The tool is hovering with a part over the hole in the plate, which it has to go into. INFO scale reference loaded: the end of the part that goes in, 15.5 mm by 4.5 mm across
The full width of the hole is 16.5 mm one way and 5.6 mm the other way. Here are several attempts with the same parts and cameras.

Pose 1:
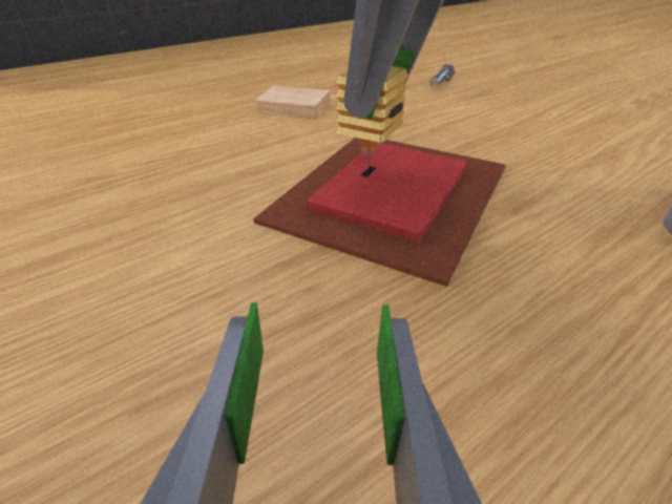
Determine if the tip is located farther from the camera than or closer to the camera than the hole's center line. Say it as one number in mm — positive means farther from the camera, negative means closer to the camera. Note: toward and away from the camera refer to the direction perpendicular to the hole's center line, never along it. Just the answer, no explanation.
-0.3
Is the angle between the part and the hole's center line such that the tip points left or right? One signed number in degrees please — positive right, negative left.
0
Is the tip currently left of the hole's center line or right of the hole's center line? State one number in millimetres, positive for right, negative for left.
-0.1
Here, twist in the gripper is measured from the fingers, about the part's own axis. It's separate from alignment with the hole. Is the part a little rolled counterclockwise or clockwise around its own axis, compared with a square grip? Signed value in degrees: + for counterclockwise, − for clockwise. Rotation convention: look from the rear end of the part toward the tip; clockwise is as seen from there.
0

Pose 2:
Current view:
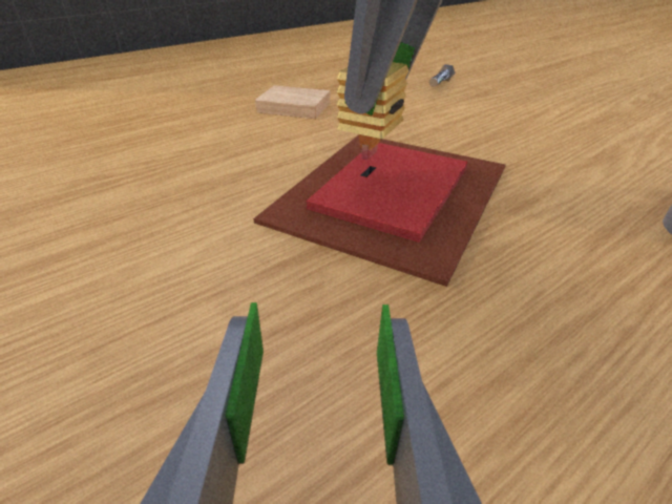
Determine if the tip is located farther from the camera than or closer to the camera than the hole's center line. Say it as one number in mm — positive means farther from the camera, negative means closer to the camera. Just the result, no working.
0.0
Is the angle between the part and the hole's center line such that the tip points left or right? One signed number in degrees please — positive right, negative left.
0
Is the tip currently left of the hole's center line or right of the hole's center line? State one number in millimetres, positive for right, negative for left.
0.0
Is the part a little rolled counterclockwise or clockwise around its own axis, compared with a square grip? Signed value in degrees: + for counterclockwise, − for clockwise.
0

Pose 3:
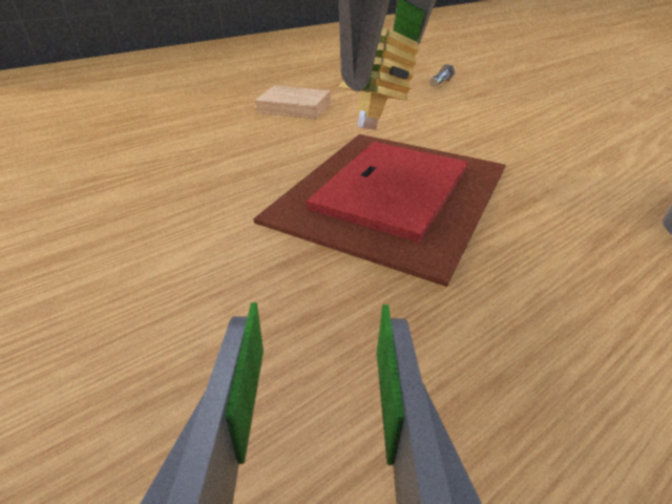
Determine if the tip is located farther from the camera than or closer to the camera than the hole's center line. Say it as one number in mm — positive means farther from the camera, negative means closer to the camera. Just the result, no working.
3.7
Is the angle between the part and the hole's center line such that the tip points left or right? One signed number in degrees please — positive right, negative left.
-9
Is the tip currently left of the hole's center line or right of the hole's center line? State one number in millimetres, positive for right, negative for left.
-2.5
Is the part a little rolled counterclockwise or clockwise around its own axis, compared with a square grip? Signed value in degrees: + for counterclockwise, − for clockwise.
4

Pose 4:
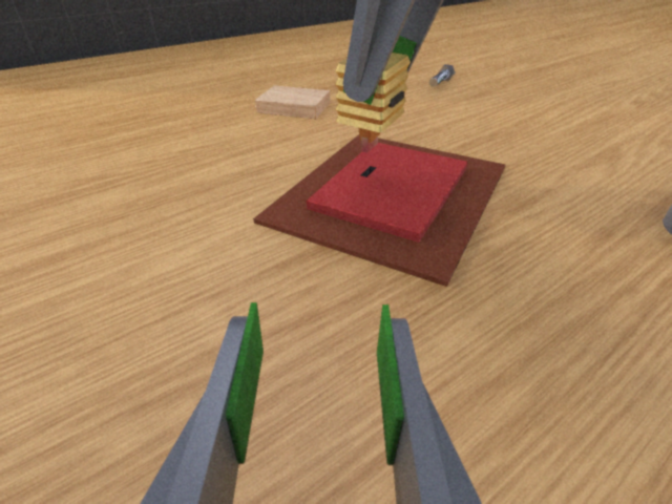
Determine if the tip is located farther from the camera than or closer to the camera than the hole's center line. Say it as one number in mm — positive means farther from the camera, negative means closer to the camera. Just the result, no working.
0.0
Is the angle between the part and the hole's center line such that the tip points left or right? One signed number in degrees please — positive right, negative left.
0
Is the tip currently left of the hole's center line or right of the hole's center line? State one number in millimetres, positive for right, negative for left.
-0.1
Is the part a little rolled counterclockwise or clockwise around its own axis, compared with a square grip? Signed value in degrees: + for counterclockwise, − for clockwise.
-2

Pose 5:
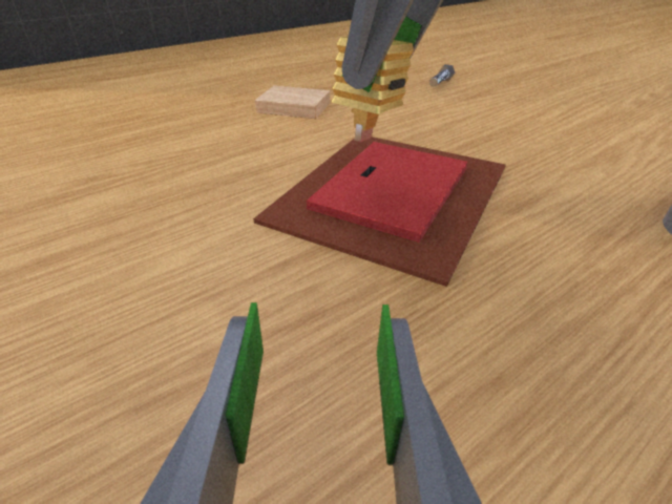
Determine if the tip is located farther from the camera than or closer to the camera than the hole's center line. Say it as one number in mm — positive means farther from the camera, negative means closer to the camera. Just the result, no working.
-11.9
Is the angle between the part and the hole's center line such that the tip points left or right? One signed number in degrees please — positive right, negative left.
-6
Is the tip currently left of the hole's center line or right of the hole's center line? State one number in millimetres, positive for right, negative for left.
-4.4
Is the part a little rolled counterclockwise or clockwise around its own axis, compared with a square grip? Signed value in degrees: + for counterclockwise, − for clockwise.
0

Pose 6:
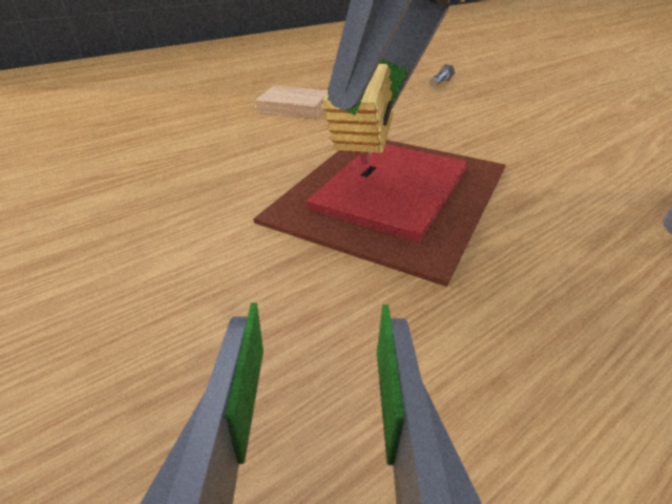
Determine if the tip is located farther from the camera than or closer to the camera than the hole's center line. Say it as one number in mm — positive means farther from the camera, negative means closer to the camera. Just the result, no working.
-4.4
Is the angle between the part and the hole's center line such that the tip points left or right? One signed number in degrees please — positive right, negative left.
8
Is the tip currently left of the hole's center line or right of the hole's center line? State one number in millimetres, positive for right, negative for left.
-1.6
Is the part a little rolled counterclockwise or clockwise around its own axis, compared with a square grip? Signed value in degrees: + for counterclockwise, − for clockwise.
11

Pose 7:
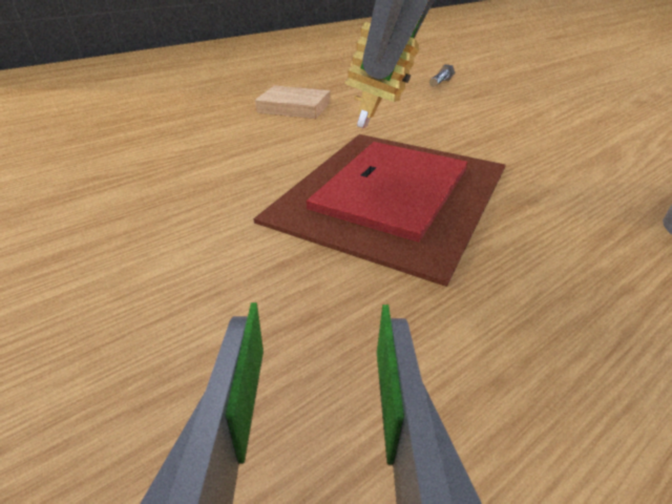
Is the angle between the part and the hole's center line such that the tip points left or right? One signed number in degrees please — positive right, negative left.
-17
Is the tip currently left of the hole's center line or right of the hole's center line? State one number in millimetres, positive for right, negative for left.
-5.5
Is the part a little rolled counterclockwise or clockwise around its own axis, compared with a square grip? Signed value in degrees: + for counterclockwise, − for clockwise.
-2

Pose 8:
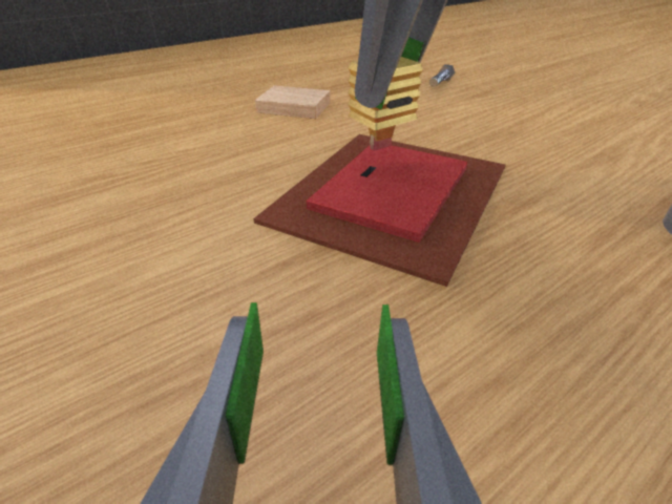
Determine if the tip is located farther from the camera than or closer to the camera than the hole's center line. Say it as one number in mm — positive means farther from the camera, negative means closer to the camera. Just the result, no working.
14.3
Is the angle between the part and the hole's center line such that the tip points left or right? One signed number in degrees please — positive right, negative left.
1
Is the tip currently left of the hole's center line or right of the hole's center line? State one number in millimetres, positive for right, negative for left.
7.3
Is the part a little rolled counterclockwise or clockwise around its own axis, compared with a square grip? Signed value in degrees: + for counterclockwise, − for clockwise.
-29
